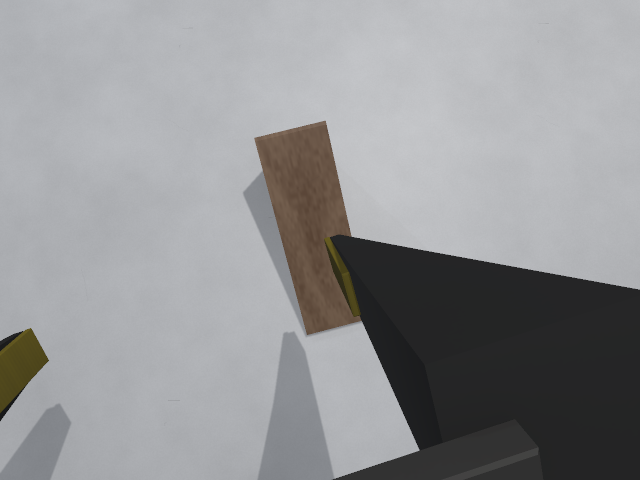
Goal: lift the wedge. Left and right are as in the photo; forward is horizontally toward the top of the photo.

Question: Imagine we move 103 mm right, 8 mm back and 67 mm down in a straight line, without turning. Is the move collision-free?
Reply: Yes
